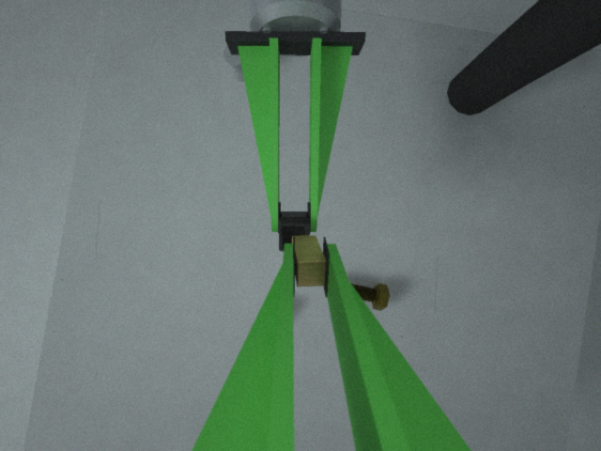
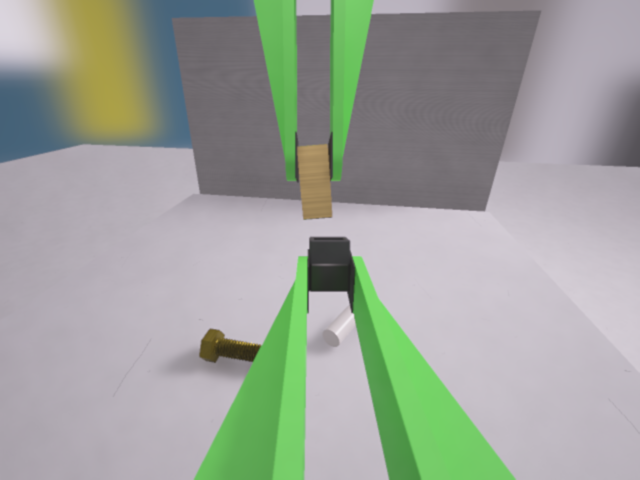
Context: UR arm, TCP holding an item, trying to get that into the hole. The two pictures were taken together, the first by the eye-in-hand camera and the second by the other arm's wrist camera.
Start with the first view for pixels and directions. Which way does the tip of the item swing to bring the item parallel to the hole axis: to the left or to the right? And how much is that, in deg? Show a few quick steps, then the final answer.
Tip at (303, 246)
30 mm back along its center line: (310, 271)
If it were straight, that would be at (305, 271)
The difference has a component of 4.9 px to the right
At about 2.05 px/mm, that's 4.9 / 2.05 = 2.4 mm
Its back end leans asin(2.4 / 30) = 5° that way, so its tip points to the left
Answer: 5 deg right
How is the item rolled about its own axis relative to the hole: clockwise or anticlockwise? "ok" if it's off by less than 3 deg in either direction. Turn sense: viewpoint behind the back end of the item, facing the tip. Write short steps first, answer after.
Across its tip, its midline runs from (291, 246) to (315, 245)
Matched to the hole, that would run from (291, 246) to (315, 245)
So it's rolled about 0°
Answer: ok
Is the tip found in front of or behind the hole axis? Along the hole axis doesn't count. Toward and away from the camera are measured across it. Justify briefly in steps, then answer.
The first view: tip at (303, 246), hole at (294, 237)
The second view: tip at (317, 218), hole at (328, 238)
Let g be the gap along the axis, d the offset away from the first view's camera, and s the offset to the right in the first view
s ≈ 5.3 mm
In the first view it looks 5.1 mm out along the axis: 0.38 g + 0.92 d - 0.04 s = 5.1
In the second view it looks 9.7 mm out along the axis: 0.99 g + 0.1 d - 0.01 s = 9.7
Solving: g = 9.7 mm, d = 1.8 mm
Answer: Behind
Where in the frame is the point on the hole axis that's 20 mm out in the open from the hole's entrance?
(294, 251)
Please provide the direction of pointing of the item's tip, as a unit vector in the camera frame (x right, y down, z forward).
[-0.08, -0.33, 0.94]
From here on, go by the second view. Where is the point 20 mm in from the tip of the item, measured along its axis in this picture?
(314, 176)
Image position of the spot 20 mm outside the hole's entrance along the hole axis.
(329, 196)
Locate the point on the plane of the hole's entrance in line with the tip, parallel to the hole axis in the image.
(317, 238)
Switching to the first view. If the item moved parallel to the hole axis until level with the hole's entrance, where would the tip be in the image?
(303, 239)
